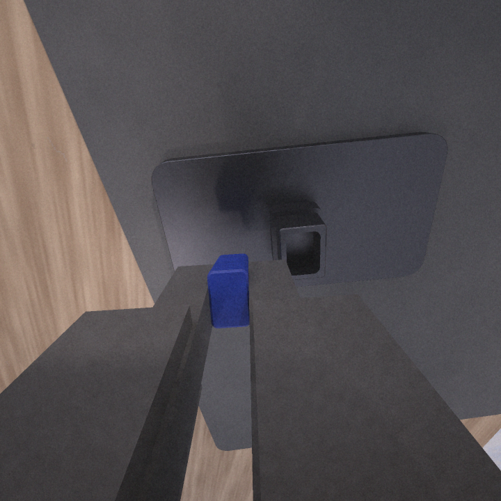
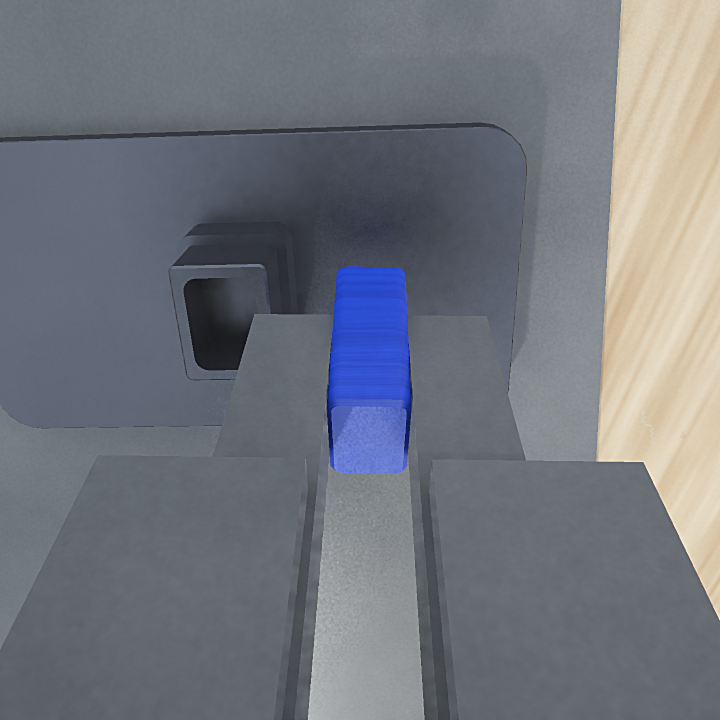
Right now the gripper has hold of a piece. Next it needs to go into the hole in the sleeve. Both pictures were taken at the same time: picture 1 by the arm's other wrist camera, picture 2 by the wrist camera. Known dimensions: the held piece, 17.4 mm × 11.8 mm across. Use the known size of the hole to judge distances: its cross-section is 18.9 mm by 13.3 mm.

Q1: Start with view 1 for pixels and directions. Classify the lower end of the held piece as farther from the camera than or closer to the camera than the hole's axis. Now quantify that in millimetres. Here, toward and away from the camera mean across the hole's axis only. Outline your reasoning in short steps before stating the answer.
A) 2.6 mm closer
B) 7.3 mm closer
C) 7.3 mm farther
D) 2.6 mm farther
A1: View 1: tip at [234, 275], hole at [303, 254]
View 2: tip at [370, 303], hole at [224, 325]
Let g be the gap along the axis, d the offset away from view 1's camera, and s the offset to the right in view 1
s ≈ -28.1 mm
In view 1 it looks -2.3 mm out along the axis: 0.5 g + 0.84 d + 0.21 s = -2.3
In view 2 it looks -15.7 mm out along the axis: 0.45 g - 0.71 d + 0.54 s = -15.7
Solving: g = 2.9 mm, d = 2.6 mm
Answer: D
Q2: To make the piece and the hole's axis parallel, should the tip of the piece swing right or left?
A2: right
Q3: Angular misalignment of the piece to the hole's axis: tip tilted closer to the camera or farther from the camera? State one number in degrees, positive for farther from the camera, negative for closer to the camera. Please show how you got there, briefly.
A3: Tip at [234, 275]
30 mm back along its center line: [229, 299]
If it were straight, that would be at [232, 328]
The difference has a component of 26.2 px closer to the camera
At about 2.69 px/mm, that's 26.2 / 2.69 = 9.7 mm
Its rear end leans asin(9.7 / 30) = 19° that way, so its tip points farther from the camera
Answer: +19
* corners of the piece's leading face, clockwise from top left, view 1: [219, 256], [246, 254], [249, 294], [223, 296]
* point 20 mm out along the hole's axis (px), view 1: [315, 282]
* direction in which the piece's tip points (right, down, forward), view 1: [0.00, -0.15, 0.99]
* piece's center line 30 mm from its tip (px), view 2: [368, 437]
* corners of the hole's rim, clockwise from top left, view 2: [181, 278], [253, 277], [264, 369], [196, 370]
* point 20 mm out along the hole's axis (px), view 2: [197, 375]
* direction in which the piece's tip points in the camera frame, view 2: [0.02, -0.72, 0.70]
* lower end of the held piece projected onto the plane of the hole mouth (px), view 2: [370, 297]
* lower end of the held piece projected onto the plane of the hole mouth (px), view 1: [234, 272]
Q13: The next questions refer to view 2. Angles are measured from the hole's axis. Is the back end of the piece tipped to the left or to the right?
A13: right
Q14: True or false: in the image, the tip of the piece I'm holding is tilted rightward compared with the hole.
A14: False
